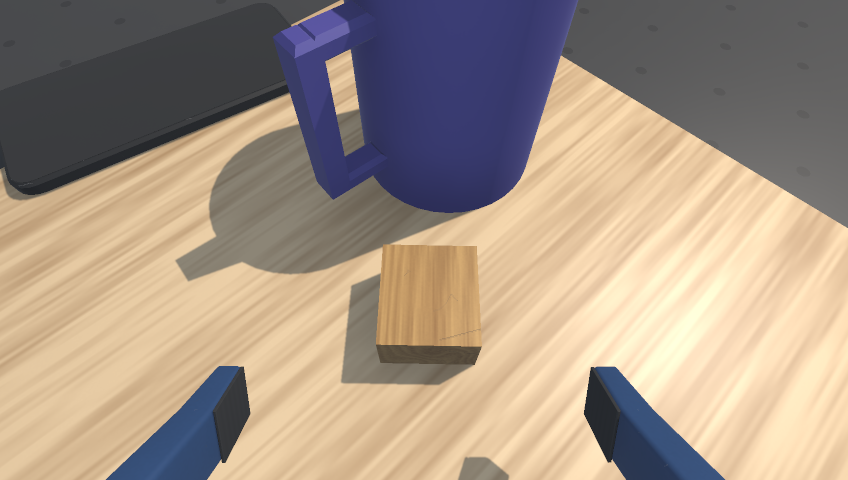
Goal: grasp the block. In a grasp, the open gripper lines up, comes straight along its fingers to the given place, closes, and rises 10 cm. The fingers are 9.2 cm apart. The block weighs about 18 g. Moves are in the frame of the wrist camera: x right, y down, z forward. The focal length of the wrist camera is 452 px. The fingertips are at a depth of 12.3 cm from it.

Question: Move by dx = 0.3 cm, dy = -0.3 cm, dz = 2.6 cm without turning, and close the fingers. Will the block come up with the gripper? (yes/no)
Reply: no
